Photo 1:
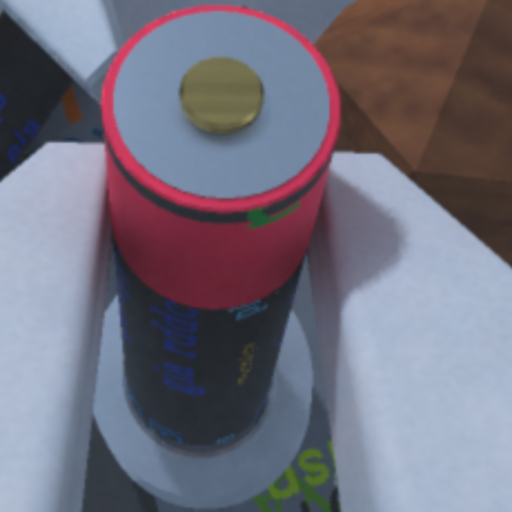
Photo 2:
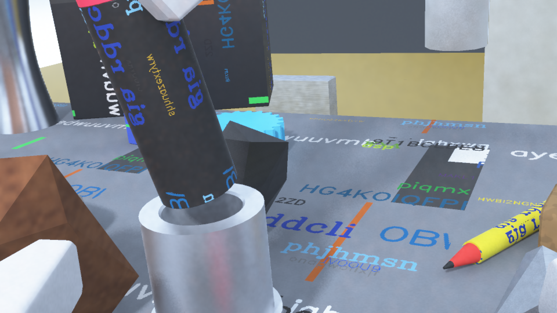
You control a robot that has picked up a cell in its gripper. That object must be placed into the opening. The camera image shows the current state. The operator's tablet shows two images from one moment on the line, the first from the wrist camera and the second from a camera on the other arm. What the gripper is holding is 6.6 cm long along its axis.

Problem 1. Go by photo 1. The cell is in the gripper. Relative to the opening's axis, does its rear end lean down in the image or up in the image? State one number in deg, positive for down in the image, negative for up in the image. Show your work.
Lower end at (197, 368)
50 mm back along its center line: (213, 188)
If it were straight, that would be at (185, 312)
The difference has a component of 127.3 px up in the image
At about 11.96 px/mm, that's 127.3 / 11.96 = 10.6 mm
Its rear end leans asin(10.6 / 50) = 12° that way, so its lower end points down in the image
Answer: -12
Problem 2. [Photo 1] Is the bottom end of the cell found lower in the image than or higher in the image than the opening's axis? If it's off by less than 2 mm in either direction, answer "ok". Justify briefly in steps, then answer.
Lower end at (197, 368), opening at (199, 372)
Gap along the axis ≈ 4.7 mm
Pushed straight in, it lands at (198, 372)
Its miss has a component of 0.0 px up in the image
Scale that way ≈ 8.24 px/mm
Offset = 0.0 / 8.24 = 0.0 mm
Answer: ok
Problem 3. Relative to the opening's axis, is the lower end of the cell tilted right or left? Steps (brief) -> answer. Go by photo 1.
Lower end at (197, 368)
50 mm back along its center line: (213, 188)
If it were straight, that would be at (185, 312)
The difference has a component of 30.2 px right
At about 11.79 px/mm, that's 30.2 / 11.79 = 2.6 mm
Its rear end leans asin(2.6 / 50) = 3° that way, so its lower end points left
Answer: left
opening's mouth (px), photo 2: (202, 206)
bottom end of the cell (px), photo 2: (199, 187)
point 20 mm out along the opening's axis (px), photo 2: (190, 123)
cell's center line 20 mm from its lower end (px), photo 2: (169, 109)
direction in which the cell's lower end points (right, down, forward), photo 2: [0.27, 0.87, 0.42]
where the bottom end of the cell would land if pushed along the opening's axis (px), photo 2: (202, 206)
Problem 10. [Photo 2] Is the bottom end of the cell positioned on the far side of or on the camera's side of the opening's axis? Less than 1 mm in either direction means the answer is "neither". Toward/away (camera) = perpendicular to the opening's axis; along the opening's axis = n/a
neither
